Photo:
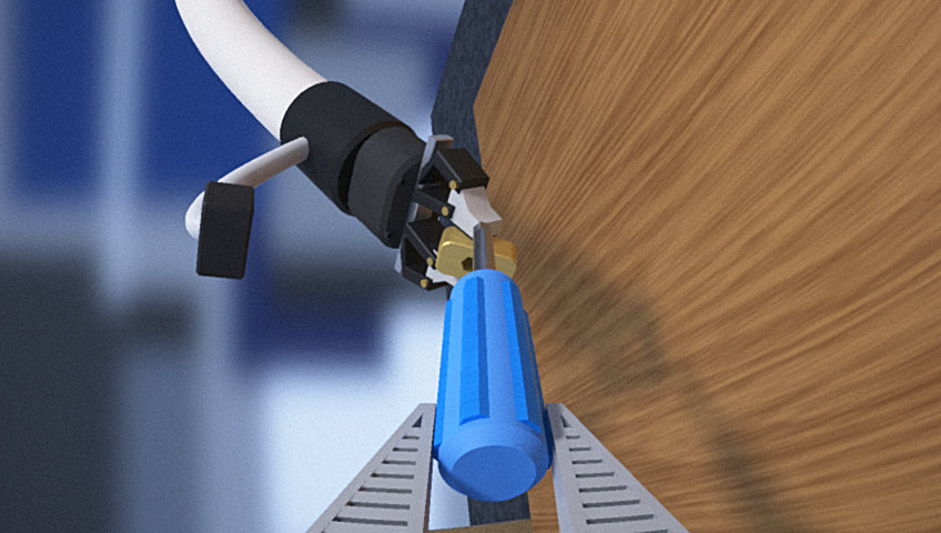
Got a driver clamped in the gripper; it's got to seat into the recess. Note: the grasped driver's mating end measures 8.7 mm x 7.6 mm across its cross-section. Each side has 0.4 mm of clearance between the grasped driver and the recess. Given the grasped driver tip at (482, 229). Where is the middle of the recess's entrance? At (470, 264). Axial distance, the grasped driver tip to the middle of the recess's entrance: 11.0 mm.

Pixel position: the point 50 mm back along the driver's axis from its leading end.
(484, 278)

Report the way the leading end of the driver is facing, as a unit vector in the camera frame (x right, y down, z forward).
[0.00, -0.41, 0.91]

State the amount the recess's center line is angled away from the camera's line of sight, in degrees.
32.7 degrees

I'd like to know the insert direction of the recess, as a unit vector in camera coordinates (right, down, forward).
[0.04, -0.54, 0.84]

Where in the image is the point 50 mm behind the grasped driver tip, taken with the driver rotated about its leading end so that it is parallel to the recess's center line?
(479, 295)

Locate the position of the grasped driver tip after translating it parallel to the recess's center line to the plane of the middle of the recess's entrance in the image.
(482, 218)

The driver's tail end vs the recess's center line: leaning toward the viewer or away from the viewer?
toward

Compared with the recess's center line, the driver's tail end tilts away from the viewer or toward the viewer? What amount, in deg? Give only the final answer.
toward, 8.4 degrees

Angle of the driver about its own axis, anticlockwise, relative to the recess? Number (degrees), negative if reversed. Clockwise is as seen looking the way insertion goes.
-0.1

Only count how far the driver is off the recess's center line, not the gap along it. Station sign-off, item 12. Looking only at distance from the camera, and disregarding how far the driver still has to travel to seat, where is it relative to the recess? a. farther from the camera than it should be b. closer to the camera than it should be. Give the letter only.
b

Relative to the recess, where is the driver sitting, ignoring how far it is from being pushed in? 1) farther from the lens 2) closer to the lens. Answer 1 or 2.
2

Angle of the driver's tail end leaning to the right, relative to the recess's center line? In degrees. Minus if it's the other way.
1.7

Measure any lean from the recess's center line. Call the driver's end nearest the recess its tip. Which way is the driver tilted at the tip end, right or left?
Left
